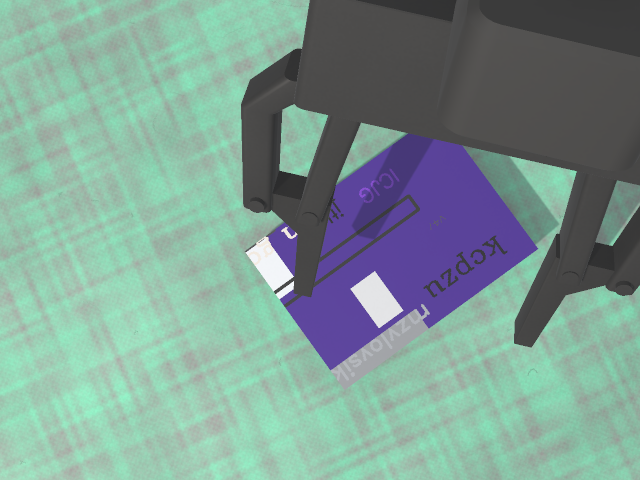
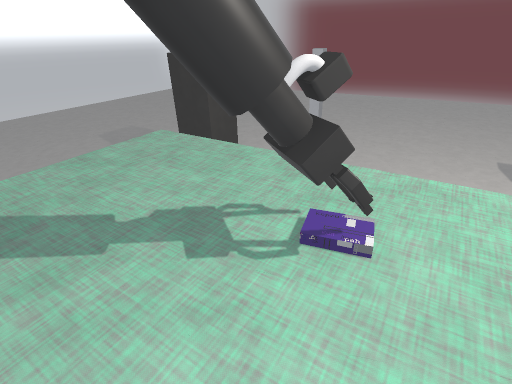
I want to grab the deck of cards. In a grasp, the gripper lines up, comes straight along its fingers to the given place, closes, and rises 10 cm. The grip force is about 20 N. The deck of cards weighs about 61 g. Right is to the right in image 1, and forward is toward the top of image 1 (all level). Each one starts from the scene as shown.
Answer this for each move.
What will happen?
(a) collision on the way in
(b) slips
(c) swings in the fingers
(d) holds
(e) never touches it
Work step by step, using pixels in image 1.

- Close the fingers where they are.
Open fingertips: (313, 285) and (514, 331)
Their height above the table: 4.6 cm
Way in: clear.
Between the pads: nothing. They close 3.5 cm short of it.
Answer: e

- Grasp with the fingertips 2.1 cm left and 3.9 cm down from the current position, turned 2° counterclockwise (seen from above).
Open fingertips: (253, 290) and (432, 324)
Their height above the table: 0.7 cm
Way in: a finger hits the deck of cards at (246, 250).
Answer: a
